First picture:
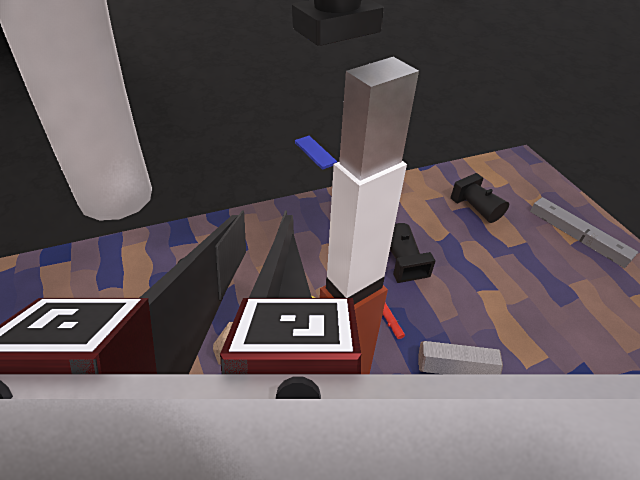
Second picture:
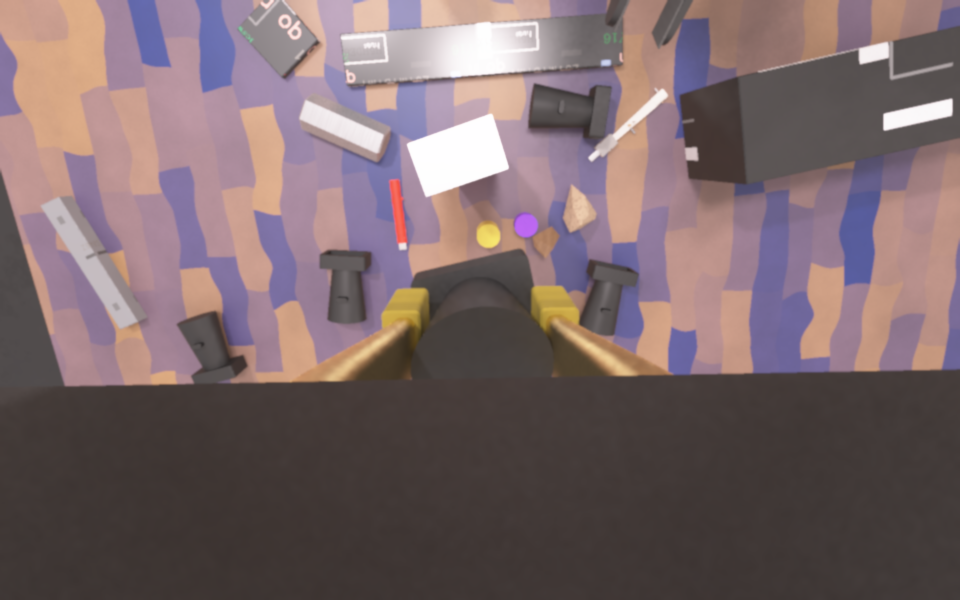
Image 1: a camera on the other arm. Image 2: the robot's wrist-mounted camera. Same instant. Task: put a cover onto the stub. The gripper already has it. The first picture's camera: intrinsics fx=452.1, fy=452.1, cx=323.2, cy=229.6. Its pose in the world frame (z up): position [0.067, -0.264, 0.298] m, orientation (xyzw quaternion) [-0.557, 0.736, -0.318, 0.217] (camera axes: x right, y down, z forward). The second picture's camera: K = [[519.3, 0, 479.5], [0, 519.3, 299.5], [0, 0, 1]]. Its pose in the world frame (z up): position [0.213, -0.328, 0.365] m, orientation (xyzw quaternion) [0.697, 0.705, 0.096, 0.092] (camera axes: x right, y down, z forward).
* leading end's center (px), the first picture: (336, 29)
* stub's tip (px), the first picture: (382, 70)
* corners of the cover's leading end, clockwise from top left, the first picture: (291, 28), (353, 15), (383, 31), (317, 46)
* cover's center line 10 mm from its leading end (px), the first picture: (337, 4)
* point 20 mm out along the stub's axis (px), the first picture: (390, 14)
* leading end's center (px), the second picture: (477, 298)
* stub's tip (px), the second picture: (458, 156)
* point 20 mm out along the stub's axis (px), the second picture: (455, 155)
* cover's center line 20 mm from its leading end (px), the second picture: (478, 320)
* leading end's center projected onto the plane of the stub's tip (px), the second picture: (477, 297)
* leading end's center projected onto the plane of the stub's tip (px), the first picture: (336, 31)
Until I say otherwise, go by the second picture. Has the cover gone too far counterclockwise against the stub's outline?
No
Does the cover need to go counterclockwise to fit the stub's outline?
Yes
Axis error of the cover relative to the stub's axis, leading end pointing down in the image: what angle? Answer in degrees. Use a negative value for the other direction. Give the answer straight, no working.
-1
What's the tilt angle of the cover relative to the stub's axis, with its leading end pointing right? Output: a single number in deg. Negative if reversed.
-1
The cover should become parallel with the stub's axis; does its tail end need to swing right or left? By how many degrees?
1° left
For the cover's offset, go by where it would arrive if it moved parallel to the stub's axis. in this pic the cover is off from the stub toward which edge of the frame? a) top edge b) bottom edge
b
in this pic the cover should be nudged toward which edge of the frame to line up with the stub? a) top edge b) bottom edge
a
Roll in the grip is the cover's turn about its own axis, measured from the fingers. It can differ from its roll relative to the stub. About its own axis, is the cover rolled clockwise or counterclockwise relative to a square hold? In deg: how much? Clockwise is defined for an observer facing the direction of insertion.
12° counterclockwise
